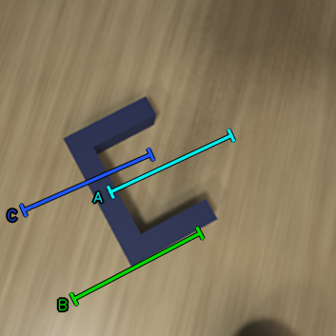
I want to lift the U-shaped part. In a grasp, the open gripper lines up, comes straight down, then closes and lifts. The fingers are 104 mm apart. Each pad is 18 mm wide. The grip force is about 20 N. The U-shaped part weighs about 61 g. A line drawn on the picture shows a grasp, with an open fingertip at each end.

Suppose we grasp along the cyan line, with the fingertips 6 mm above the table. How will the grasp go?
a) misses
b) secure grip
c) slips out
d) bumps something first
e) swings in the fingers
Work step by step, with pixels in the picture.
Open fingertips: (110, 192) and (231, 135)
Way in: a finger hits the U-shaped part at (99, 181).
Answer: d
